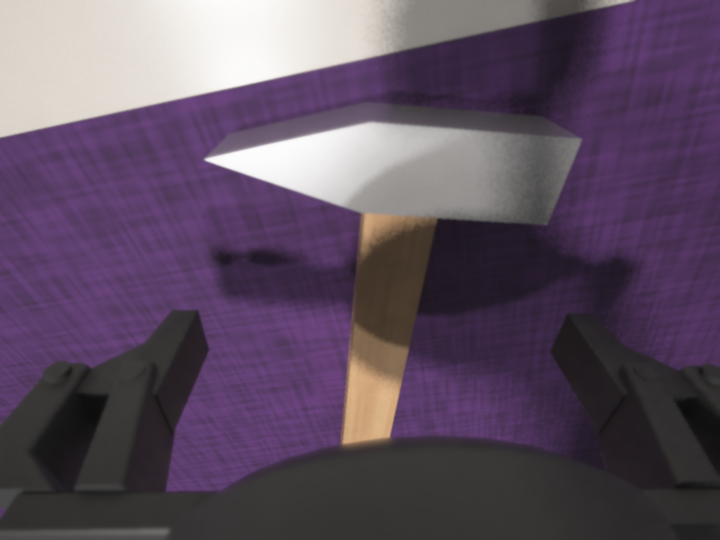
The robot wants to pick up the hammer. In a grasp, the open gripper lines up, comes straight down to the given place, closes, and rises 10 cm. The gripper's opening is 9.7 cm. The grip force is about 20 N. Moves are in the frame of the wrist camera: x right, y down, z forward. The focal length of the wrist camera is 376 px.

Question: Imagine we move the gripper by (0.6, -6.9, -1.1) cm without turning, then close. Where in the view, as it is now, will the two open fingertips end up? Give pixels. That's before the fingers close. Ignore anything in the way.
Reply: (208, 50) and (603, 62)

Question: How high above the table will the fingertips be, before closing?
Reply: 0.9 cm

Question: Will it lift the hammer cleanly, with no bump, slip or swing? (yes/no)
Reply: no

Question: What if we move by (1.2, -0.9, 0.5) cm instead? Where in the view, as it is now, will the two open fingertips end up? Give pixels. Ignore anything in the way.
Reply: (254, 297) and (589, 300)
